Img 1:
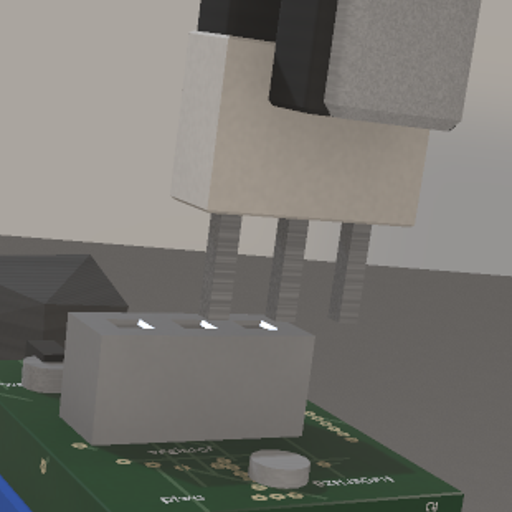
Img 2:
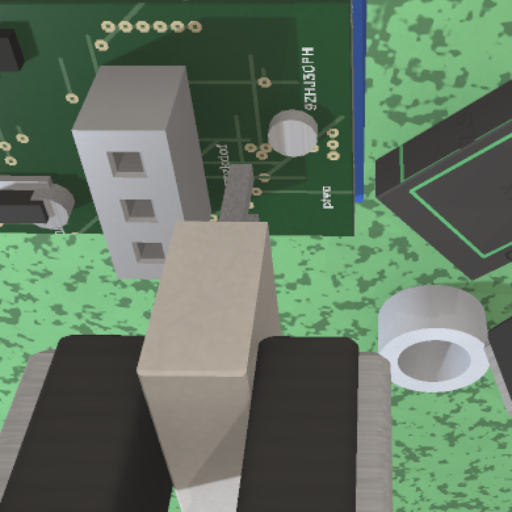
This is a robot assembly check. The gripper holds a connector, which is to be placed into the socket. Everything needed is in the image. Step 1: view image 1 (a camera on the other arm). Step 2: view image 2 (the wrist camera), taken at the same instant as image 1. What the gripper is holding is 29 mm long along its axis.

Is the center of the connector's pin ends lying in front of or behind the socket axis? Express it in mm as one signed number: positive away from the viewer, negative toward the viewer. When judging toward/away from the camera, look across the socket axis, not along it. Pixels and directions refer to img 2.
-7

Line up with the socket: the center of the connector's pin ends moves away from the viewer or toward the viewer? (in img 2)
Away

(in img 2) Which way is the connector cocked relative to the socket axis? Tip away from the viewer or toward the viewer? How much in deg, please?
Away, 1 deg

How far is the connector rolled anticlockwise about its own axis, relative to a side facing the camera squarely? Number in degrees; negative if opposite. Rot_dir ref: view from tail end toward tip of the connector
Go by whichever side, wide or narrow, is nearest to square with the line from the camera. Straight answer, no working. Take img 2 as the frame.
12

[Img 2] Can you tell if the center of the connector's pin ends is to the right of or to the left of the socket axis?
Right

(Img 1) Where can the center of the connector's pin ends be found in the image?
(279, 319)

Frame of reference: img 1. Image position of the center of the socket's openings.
(193, 324)

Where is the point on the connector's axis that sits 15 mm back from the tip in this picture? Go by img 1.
(299, 181)

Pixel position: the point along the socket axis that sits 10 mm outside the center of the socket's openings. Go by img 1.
(203, 240)

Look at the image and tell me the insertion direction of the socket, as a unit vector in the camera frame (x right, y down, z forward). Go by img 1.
[-0.13, 0.96, 0.23]

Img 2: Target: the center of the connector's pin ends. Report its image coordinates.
(249, 221)

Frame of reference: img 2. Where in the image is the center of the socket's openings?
(139, 211)

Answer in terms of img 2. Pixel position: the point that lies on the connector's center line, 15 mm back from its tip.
(231, 326)

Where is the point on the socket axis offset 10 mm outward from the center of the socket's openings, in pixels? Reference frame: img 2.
(119, 274)

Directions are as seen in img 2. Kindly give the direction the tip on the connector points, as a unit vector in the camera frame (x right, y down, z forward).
[0.02, -0.63, 0.78]

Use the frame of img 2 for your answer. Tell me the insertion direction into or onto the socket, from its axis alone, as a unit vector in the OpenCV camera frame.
[0.02, -0.64, 0.77]

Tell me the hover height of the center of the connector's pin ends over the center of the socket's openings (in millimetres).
4 mm

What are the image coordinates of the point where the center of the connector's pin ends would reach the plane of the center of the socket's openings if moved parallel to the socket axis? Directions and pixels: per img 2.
(253, 195)

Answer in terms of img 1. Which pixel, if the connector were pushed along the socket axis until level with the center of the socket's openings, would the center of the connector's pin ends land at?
(275, 357)
